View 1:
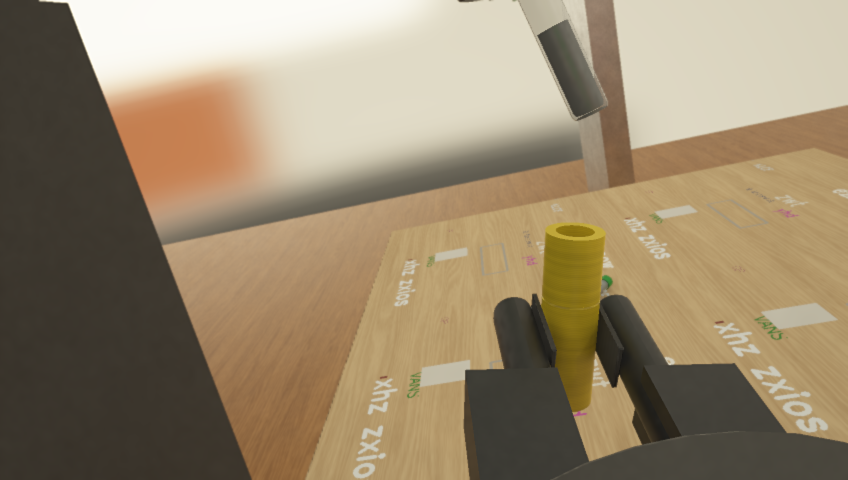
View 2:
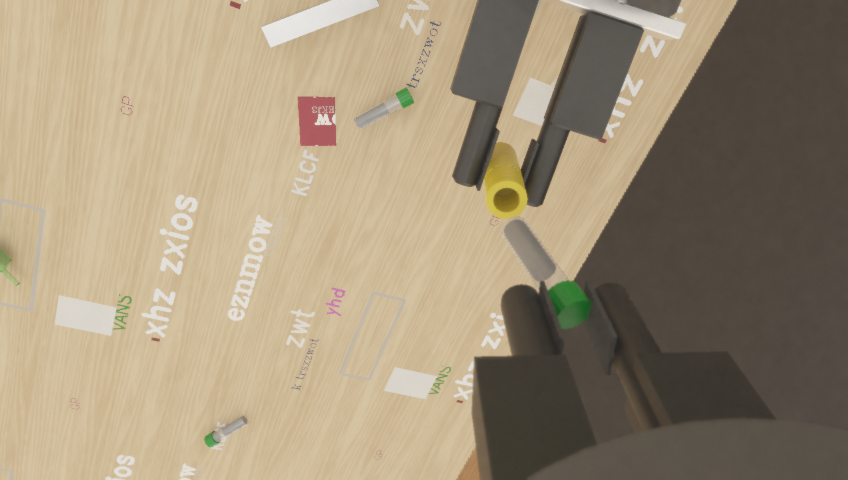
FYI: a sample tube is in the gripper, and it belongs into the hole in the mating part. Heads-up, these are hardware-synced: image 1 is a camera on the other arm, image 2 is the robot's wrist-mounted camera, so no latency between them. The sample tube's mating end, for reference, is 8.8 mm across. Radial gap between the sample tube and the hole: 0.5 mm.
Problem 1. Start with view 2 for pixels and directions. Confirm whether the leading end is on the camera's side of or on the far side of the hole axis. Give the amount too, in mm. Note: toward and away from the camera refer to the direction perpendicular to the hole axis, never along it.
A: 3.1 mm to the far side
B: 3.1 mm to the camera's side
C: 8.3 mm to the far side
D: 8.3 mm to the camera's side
B
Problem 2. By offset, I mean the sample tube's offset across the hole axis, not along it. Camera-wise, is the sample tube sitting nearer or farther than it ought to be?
nearer
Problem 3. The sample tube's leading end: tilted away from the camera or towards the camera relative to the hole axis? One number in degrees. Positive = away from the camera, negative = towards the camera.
-21
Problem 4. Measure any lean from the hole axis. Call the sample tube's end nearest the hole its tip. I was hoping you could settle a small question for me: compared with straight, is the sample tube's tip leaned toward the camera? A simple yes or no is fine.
Yes
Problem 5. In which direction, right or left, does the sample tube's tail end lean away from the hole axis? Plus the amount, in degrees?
18 deg right
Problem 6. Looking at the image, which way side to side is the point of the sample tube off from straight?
Left
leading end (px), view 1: (591, 113)
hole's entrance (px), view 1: (575, 230)
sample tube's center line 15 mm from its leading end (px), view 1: (564, 54)
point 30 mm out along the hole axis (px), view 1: (583, 112)
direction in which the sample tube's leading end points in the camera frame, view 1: [0.45, 0.88, 0.15]
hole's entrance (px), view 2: (506, 200)
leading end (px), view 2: (512, 226)
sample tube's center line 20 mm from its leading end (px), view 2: (541, 268)
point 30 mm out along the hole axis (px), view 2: (512, 235)
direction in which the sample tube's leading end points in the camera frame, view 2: [-0.32, -0.62, 0.71]
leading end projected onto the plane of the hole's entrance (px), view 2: (506, 192)
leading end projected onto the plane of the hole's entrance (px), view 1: (582, 234)
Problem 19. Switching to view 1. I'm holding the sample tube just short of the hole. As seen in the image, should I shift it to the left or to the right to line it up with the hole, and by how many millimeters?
To the left, 1.8 mm
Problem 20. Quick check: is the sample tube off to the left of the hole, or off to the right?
It's off to the right.
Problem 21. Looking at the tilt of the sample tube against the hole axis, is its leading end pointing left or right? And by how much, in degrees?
27 deg right
